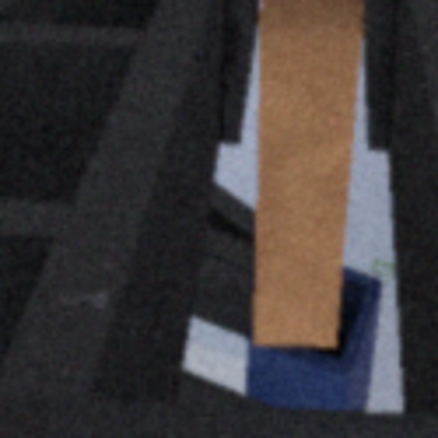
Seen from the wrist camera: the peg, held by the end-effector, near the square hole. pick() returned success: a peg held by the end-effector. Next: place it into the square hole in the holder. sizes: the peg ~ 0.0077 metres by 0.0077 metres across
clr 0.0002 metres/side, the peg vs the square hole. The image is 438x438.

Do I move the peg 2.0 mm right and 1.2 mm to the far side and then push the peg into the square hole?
No. Twist the peg 20° clockwise, as seen from its tail end. Then make that move, and push it straight in.
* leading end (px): [295, 307]
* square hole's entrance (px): [315, 309]
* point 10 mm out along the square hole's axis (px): [320, 253]
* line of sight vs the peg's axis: 29°
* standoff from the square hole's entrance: 2.4 mm
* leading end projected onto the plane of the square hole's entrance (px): [294, 320]
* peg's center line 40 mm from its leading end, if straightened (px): [311, 44]
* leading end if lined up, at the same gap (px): [316, 296]
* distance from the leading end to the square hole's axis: 2.3 mm
